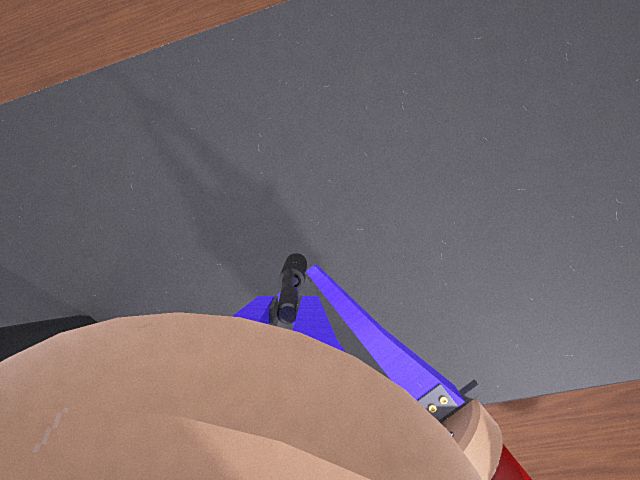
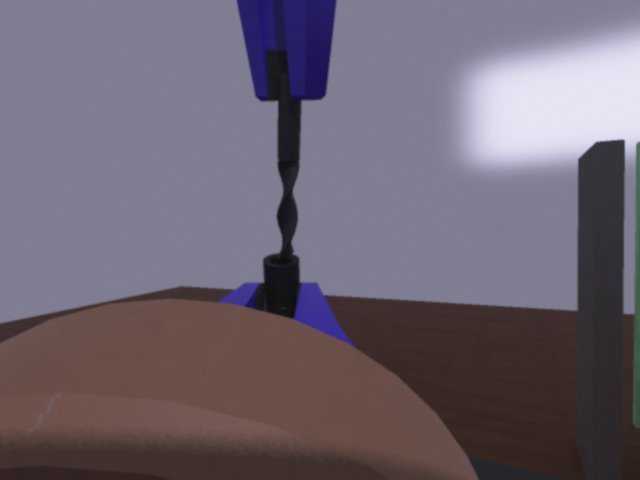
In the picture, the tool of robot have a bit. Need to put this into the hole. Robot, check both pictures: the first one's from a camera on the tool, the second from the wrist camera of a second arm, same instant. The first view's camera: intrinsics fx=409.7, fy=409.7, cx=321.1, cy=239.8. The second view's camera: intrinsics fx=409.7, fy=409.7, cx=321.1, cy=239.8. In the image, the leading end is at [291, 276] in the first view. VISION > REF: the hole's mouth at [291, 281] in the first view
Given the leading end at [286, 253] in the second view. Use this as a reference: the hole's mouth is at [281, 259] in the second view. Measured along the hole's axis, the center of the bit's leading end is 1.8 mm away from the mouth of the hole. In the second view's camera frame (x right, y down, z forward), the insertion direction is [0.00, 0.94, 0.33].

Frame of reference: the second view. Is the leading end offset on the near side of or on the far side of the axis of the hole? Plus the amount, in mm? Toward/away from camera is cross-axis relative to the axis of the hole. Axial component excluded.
2.4 mm to the far side
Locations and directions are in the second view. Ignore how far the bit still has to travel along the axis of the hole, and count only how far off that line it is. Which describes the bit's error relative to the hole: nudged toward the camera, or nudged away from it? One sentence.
It's nudged away from the camera.
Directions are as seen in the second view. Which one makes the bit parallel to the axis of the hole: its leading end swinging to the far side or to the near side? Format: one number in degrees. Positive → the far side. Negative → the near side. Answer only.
-1
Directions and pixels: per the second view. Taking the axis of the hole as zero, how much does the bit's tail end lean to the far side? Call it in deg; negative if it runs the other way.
-1
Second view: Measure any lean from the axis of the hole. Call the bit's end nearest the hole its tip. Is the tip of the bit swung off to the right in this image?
No.
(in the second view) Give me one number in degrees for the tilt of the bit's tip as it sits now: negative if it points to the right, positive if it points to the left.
+3°
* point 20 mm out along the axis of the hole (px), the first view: [288, 290]
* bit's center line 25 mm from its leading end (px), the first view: [290, 286]
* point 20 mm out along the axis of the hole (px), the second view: [279, 214]
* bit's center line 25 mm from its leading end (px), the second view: [287, 197]
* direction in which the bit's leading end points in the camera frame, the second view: [-0.05, 0.94, 0.35]
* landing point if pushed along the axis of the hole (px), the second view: [286, 257]
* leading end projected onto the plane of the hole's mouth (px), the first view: [291, 276]
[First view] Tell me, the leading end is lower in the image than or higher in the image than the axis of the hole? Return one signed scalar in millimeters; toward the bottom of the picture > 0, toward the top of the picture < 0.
-3.4
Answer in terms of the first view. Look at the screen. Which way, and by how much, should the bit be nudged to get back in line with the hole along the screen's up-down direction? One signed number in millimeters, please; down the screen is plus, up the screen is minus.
+3.4 mm
